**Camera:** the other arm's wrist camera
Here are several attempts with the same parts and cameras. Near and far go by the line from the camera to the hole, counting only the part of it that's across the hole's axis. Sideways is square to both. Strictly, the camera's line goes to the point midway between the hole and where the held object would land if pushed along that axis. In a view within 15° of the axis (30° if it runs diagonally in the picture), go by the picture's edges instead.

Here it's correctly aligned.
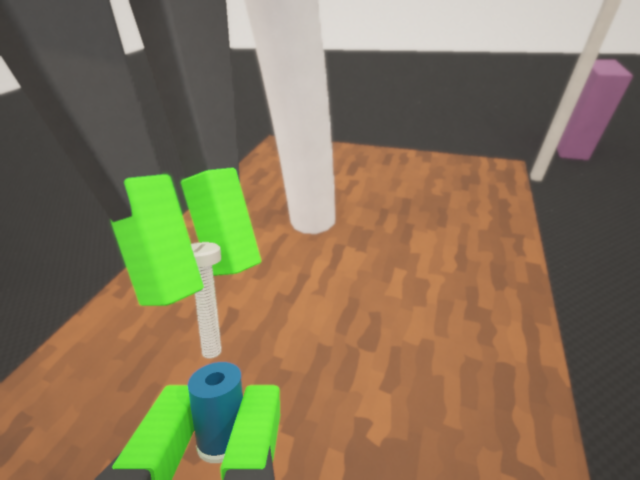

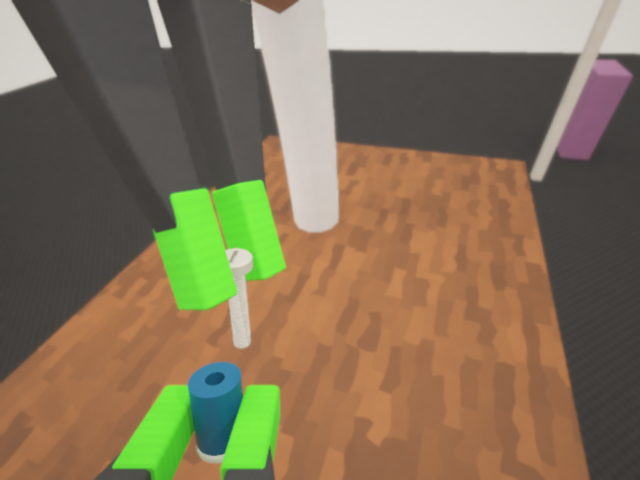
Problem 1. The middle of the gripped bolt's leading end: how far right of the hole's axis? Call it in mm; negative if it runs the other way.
+8.6
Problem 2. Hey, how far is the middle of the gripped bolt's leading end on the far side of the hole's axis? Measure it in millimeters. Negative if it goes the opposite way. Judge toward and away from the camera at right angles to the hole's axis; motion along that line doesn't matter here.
+7.0

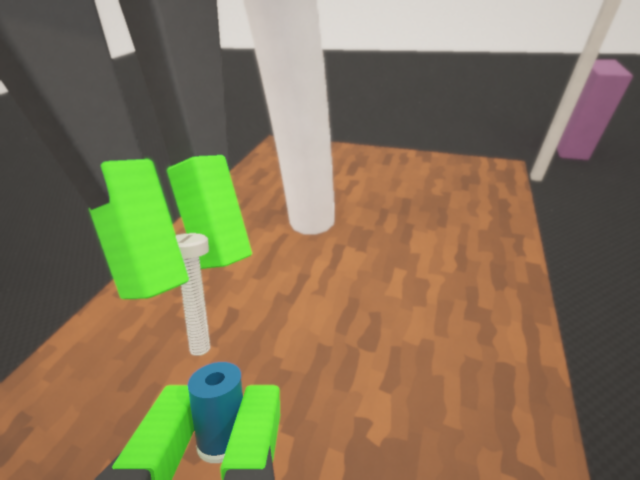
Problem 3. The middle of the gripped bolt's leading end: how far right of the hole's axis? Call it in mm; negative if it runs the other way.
-2.8
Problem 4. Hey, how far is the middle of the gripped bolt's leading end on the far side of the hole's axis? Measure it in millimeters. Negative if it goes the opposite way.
-2.5

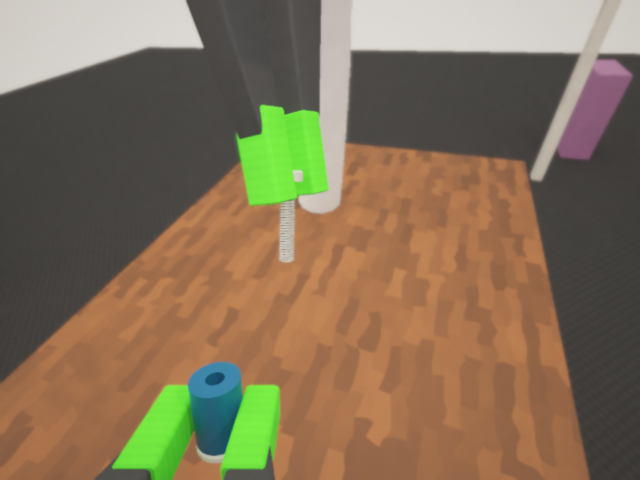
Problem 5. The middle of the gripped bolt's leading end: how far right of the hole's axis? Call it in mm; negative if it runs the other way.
+24.0
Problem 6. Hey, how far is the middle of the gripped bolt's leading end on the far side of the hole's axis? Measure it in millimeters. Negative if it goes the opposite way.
+24.5

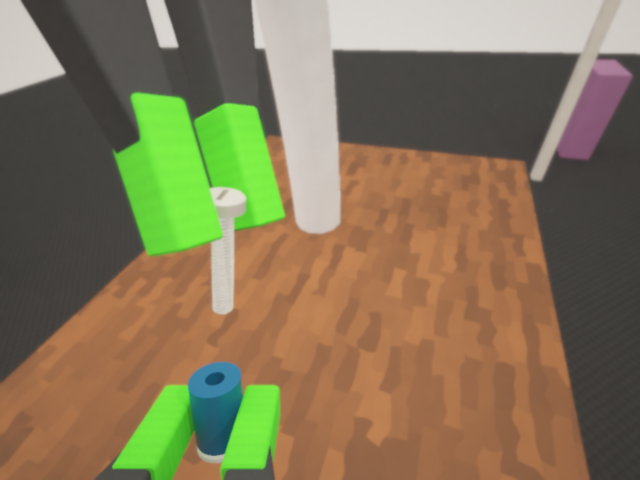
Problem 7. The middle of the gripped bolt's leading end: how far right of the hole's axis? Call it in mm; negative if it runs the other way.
+3.9
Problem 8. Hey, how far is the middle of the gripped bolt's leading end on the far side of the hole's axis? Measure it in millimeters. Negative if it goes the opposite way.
-4.4

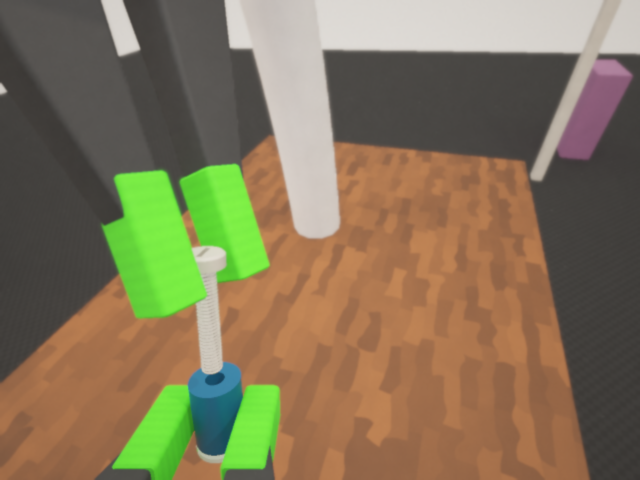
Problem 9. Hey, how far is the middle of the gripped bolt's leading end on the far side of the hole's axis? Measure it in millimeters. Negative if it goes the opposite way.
-8.7

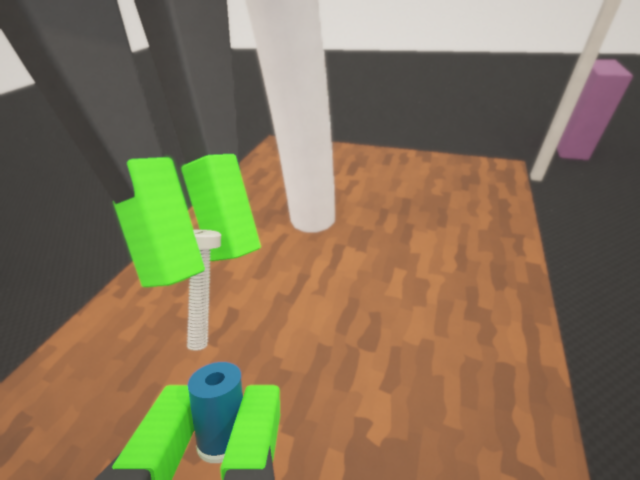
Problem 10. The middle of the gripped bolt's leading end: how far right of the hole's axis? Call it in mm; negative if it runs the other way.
-3.4
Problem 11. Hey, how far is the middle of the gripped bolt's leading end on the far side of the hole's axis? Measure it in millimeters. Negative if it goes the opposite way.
-1.1

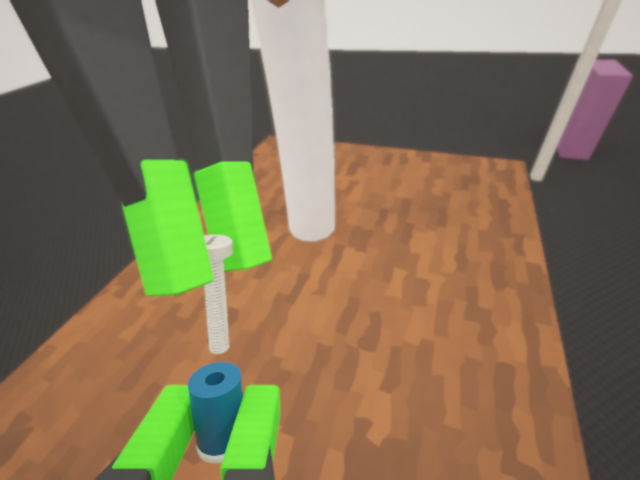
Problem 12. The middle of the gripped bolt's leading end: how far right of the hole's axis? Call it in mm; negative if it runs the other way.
+2.0
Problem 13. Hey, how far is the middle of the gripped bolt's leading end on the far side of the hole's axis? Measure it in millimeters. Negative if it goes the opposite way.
-2.6
